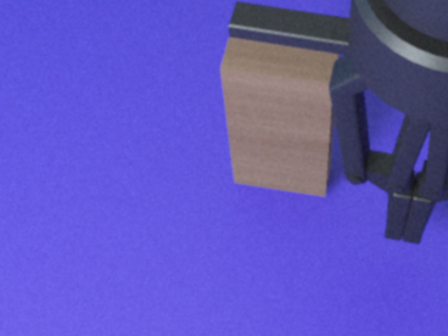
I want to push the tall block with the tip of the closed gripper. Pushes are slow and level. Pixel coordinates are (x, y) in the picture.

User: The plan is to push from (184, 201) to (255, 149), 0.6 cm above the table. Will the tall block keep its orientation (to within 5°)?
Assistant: No
